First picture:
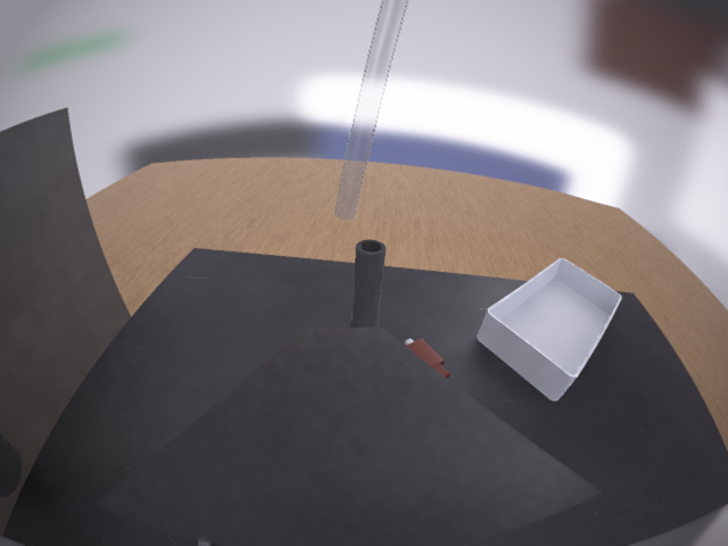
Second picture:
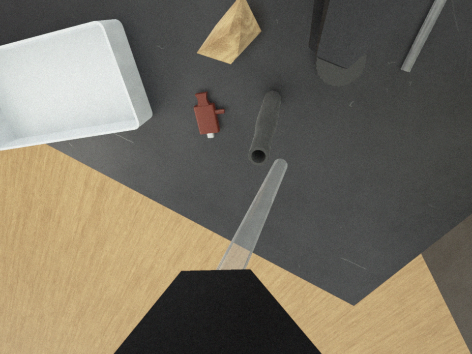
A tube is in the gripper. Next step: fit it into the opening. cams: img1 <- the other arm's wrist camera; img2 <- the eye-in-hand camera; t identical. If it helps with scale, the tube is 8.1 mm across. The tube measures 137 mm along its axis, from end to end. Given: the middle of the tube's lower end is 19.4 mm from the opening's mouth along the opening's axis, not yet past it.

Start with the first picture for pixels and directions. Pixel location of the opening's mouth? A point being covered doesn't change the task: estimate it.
(371, 246)

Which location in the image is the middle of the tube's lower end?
(344, 214)

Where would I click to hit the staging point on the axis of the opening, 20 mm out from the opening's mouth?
(374, 204)

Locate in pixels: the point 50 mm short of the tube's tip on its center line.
(374, 83)

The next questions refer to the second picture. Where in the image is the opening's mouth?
(258, 156)

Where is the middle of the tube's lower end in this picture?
(280, 165)

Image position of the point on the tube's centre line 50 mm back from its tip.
(262, 203)

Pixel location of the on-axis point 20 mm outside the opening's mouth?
(254, 171)

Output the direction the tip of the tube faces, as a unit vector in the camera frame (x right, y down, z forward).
[0.29, -0.37, 0.88]

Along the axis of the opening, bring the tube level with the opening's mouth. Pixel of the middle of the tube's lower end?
(281, 151)

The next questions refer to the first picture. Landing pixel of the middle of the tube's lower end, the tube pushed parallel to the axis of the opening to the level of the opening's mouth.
(343, 257)

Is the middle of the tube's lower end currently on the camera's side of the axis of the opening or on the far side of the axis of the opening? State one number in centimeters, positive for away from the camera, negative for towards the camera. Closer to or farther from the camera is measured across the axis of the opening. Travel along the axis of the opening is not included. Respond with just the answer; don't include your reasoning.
-1.03

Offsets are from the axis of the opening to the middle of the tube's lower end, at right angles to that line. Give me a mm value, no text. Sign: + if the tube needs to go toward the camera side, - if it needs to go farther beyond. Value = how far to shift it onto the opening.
-10.3

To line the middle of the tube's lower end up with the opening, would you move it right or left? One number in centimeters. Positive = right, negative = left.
1.16

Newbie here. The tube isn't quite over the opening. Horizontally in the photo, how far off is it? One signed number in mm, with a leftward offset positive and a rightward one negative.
+11.6 mm

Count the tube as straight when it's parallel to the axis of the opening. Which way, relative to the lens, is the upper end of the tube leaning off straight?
Toward the lens

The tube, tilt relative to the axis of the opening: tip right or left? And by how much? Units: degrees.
left, 9°

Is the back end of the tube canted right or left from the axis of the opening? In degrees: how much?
right, 9°

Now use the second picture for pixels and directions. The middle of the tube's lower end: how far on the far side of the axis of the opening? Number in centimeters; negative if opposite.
-0.63

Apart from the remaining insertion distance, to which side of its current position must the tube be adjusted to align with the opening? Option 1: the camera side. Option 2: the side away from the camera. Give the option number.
2

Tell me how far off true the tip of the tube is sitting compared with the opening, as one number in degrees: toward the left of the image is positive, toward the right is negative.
-8°

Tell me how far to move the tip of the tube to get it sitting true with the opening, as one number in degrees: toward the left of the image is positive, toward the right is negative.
8°
